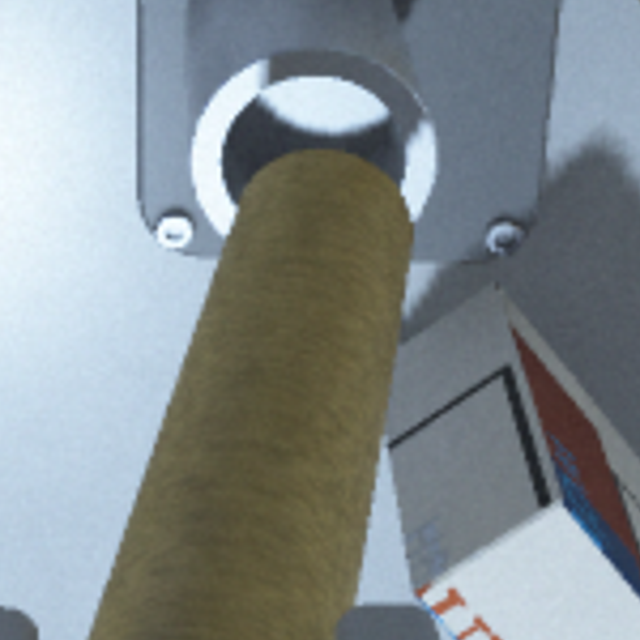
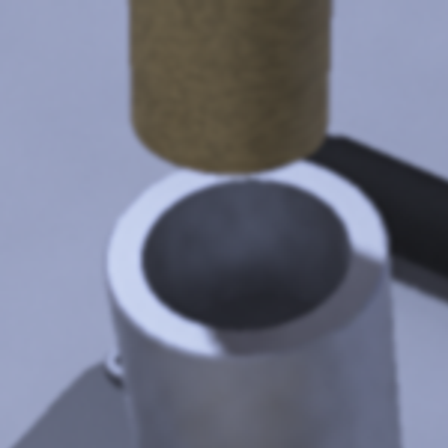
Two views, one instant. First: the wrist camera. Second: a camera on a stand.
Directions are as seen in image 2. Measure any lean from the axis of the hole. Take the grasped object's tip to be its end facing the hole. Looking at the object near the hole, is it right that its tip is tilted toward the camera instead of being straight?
Yes
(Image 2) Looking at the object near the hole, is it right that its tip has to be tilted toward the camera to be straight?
No
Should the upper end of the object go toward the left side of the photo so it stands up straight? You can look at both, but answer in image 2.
Yes
